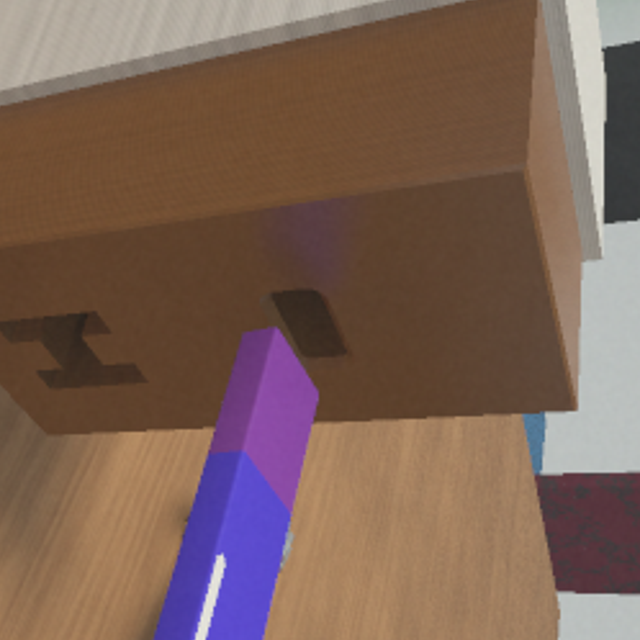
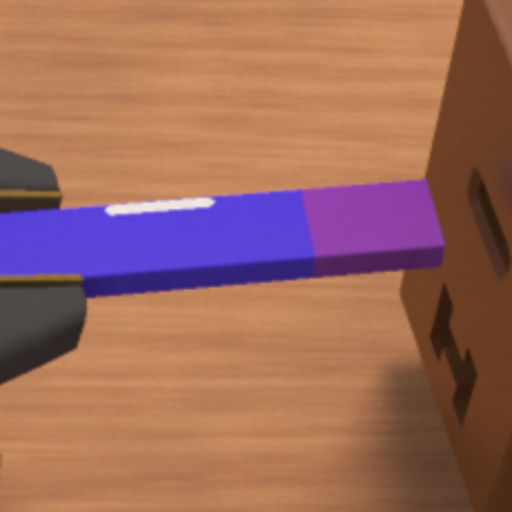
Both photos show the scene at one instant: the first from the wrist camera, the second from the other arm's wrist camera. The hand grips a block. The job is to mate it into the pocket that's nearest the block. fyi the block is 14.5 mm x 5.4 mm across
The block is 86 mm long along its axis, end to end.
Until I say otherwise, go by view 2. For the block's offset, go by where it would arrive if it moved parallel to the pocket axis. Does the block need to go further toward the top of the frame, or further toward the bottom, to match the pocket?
Further toward the bottom
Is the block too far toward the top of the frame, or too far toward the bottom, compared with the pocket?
Too far toward the top
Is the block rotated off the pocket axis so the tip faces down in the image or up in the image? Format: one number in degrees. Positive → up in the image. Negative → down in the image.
-5
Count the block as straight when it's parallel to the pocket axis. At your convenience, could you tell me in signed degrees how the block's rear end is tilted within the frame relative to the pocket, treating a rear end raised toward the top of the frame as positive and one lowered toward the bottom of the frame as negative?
+5°
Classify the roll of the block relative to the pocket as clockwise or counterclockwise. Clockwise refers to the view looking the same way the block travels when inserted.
counterclockwise
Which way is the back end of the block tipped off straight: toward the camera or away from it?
The back end is tipped away from the camera.
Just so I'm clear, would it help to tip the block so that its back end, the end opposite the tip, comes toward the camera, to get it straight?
Yes
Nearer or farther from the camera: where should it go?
nearer
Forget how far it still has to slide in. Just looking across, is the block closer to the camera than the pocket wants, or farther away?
farther away
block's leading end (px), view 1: [281, 365]
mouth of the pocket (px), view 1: [308, 332]
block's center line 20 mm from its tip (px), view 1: [250, 483]
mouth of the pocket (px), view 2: [488, 225]
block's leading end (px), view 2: [433, 222]
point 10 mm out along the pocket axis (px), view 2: [428, 235]
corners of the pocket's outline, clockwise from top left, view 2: [476, 171], [508, 254], [501, 279], [469, 197]
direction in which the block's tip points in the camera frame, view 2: [0.99, -0.07, 0.13]
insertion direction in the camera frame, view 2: [0.97, -0.15, 0.20]
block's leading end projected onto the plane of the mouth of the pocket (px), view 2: [480, 214]
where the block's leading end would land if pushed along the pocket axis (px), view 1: [290, 319]
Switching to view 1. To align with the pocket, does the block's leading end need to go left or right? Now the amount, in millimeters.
2.8 mm right
